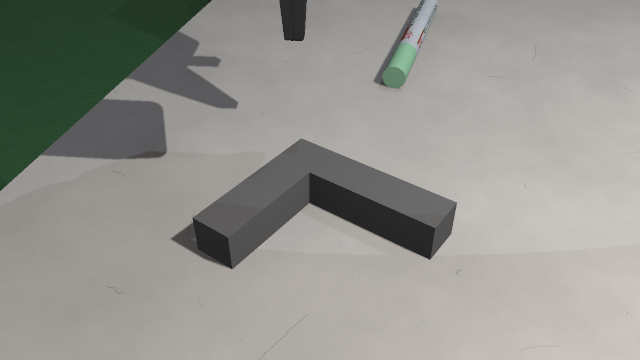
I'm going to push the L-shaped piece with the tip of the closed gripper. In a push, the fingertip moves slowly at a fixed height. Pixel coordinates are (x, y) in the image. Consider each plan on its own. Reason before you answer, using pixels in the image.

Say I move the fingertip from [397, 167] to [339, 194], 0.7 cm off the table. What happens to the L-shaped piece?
Center of mass: [320, 200]
Looking along the push, its line passes 0.1 cm right of the center of mass.
That leaves almost no lever to turn it.
Answer: It slides along with almost no turn.

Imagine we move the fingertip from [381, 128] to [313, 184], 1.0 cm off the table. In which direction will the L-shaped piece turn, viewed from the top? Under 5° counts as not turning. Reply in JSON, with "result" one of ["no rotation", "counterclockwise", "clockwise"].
Center of mass: [320, 200]
Looking along the push, its line passes 1.1 cm right of the center of mass.
Pushing on the right turns it counterclockwise.
Answer: {"result": "counterclockwise"}

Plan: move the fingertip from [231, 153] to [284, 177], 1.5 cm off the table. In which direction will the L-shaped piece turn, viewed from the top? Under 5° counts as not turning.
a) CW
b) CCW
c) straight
Center of mass: [320, 200]
Looking along the push, its line passes 0.1 cm right of the center of mass.
That leaves almost no lever to turn it.
Answer: c

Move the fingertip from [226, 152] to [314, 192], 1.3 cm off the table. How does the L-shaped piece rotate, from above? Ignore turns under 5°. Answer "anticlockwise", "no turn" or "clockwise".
Center of mass: [320, 200]
The line of the push goes through the center of mass.
That leaves almost no lever to turn it.
Answer: no turn

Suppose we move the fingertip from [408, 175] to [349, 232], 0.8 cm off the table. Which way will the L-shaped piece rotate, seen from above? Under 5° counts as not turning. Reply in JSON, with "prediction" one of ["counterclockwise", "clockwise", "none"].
Center of mass: [320, 200]
Looking along the push, its line passes 2.4 cm left of the center of mass.
Pushing on the left turns it clockwise.
Answer: {"prediction": "clockwise"}

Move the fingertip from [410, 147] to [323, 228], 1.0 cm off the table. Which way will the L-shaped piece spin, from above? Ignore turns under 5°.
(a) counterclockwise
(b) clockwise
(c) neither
Center of mass: [320, 200]
Looking along the push, its line passes 1.4 cm left of the center of mass.
Pushing on the left turns it clockwise.
Answer: b
